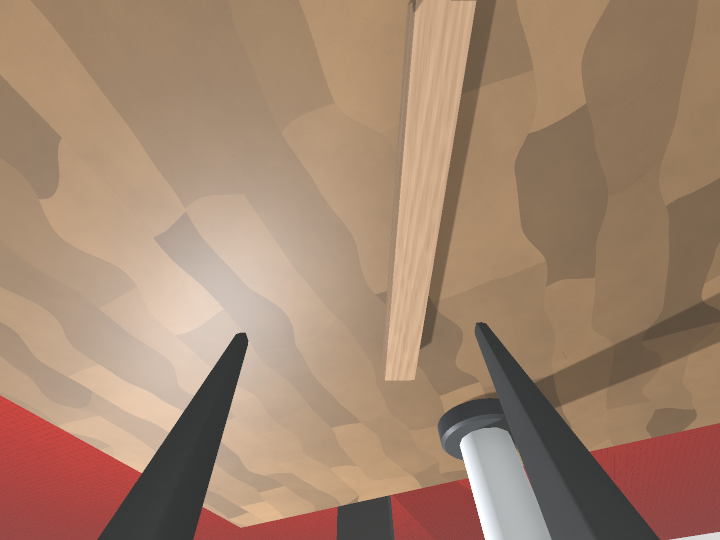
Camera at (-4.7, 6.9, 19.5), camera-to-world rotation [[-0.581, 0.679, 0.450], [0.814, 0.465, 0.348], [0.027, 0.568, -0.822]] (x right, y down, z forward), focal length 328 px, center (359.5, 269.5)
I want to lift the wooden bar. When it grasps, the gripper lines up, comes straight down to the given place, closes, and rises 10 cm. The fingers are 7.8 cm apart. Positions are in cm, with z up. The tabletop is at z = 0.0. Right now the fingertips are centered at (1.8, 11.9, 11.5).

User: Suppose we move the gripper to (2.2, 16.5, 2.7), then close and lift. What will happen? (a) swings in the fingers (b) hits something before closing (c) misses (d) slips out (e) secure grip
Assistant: c
